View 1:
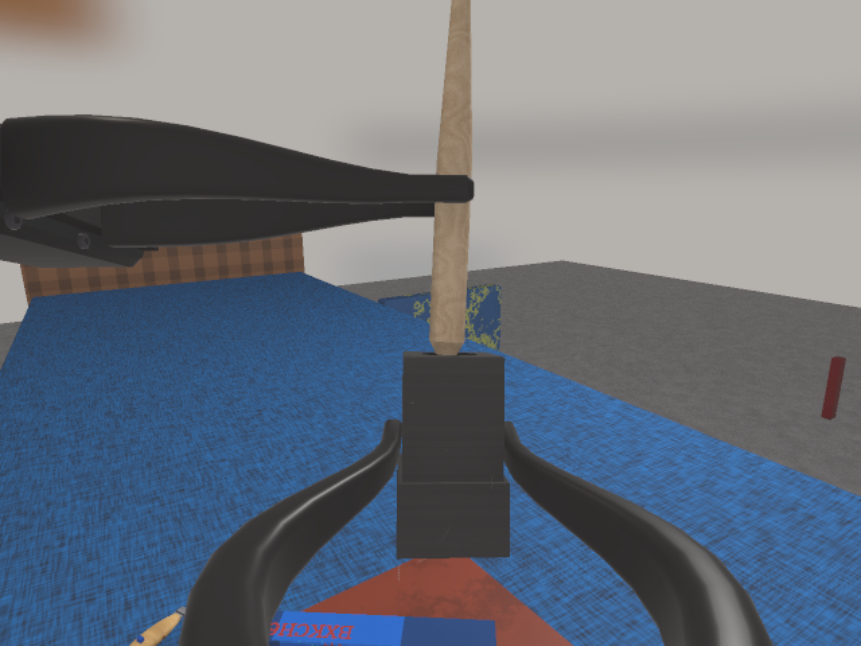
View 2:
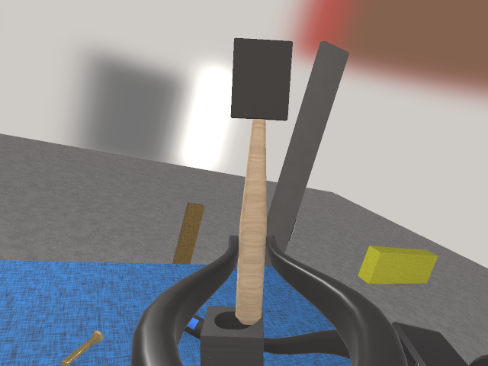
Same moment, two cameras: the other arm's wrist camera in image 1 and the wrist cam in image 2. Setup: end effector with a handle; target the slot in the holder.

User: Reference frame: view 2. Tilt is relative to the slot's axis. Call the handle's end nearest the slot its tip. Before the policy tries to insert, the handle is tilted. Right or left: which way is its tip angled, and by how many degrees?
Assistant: Left, 2 degrees
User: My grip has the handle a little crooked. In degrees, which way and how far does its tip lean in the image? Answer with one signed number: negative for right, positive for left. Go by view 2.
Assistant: 2°
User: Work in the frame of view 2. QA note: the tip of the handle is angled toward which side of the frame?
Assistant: Left
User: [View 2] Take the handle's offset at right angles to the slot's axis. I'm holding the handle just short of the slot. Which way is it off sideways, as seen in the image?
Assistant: Right.
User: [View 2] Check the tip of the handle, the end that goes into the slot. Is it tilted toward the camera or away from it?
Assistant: Toward the camera
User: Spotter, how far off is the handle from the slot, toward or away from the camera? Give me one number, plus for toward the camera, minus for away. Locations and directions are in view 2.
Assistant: +2.0 mm
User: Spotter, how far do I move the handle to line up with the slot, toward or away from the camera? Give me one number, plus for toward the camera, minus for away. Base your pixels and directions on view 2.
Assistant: -2.0 mm
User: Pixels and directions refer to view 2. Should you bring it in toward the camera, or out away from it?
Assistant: Out away from it
